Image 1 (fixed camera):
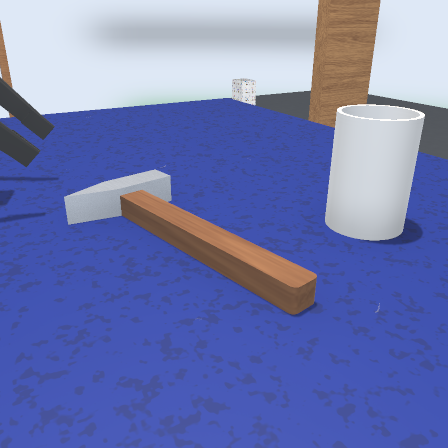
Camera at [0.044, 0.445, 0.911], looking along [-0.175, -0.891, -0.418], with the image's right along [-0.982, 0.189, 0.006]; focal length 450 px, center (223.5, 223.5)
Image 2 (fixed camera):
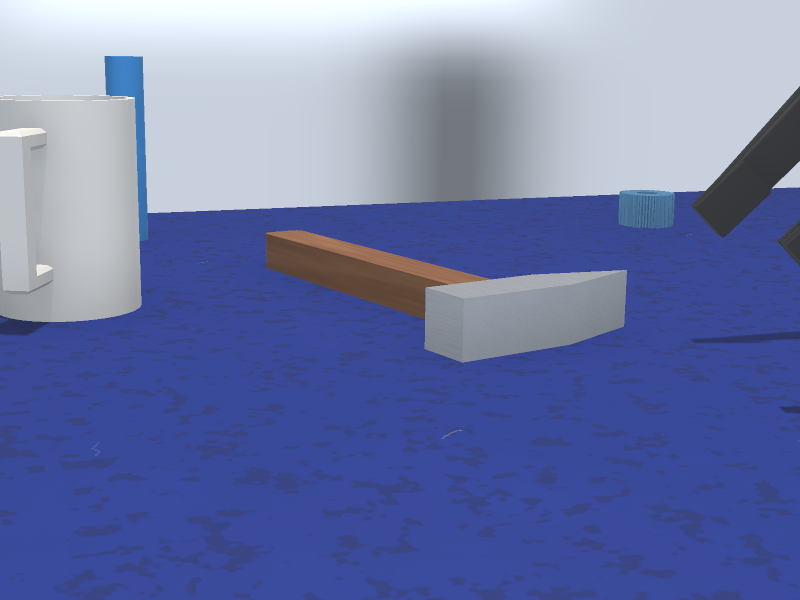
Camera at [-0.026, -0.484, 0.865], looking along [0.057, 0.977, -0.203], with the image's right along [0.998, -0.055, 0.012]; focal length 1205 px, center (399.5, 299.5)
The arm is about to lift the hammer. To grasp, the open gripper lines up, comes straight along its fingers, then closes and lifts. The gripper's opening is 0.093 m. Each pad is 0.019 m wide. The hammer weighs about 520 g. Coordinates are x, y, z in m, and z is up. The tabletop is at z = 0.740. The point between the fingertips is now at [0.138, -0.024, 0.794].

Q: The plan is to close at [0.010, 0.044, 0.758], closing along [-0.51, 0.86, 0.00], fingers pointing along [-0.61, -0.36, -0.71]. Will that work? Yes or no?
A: No
